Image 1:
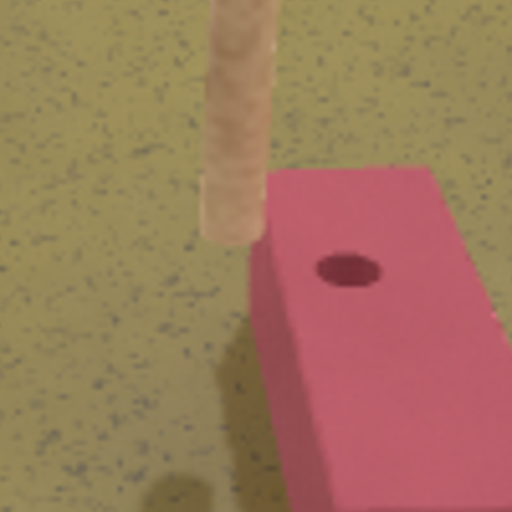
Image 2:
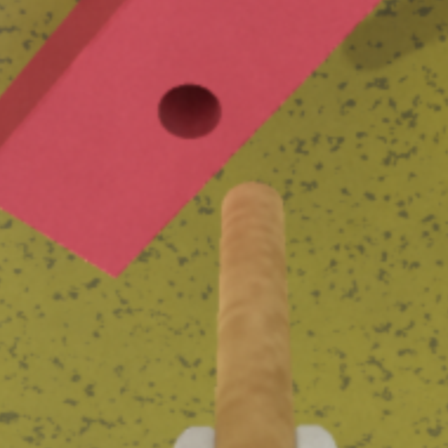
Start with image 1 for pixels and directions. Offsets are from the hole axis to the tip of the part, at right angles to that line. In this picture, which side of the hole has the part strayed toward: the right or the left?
It has strayed toward the left.

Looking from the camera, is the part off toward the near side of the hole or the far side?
Far side

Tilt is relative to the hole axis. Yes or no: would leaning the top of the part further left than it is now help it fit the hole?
yes

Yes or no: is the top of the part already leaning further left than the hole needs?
no
